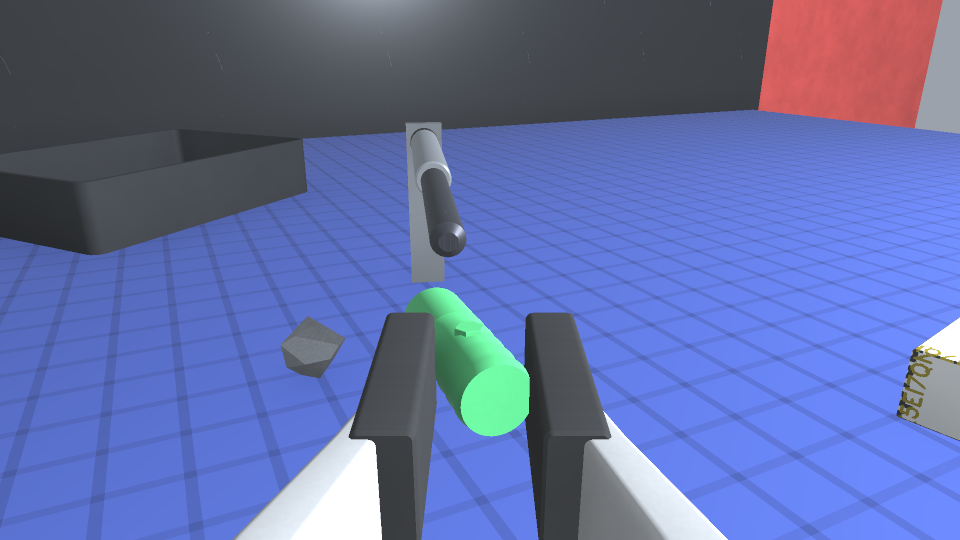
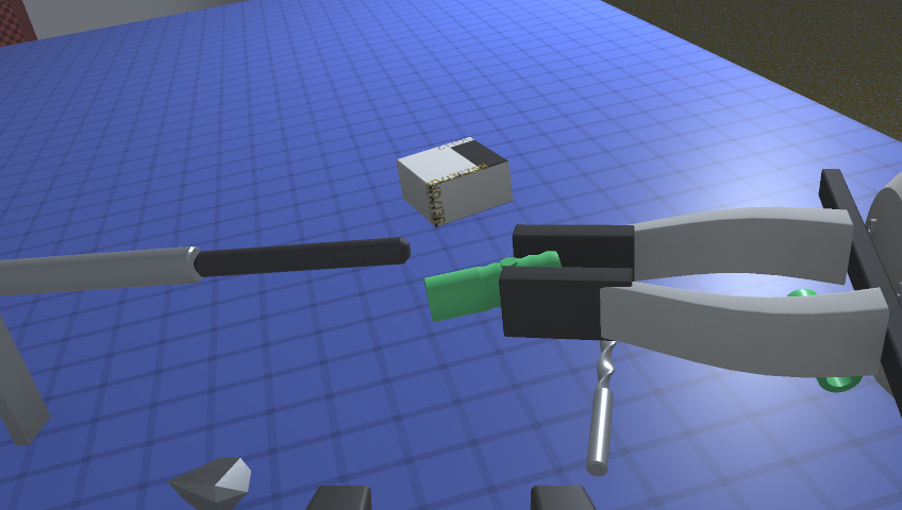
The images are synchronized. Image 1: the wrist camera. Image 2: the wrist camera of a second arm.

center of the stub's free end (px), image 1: (448, 242)
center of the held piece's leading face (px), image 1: (433, 316)
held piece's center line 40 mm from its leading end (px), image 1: (495, 397)
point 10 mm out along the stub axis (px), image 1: (452, 256)
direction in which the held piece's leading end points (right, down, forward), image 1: [-0.32, -0.27, 0.91]
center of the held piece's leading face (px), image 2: (428, 300)
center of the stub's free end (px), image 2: (409, 249)
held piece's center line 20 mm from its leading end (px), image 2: (492, 286)
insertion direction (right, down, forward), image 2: [-0.99, 0.07, 0.15]
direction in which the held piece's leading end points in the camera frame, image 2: [-0.98, 0.21, -0.01]
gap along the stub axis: 4.1 mm
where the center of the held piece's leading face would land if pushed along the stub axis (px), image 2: (415, 301)
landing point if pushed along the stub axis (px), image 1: (433, 309)
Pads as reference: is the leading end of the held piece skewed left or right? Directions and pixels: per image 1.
left
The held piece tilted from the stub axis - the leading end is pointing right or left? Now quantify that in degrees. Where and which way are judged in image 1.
left, 12°
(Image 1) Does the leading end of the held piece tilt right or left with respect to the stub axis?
left
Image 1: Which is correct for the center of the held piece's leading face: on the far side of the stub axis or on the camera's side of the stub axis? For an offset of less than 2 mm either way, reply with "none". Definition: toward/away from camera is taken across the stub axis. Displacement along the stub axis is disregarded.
far side
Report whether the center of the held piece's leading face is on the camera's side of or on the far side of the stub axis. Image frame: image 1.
far side
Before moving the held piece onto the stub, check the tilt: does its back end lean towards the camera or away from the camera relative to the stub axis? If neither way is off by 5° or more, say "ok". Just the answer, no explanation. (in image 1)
ok
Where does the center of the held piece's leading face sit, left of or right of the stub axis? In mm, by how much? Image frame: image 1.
left, 6.1 mm
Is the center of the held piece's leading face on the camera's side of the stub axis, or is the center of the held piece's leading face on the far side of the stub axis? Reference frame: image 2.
far side
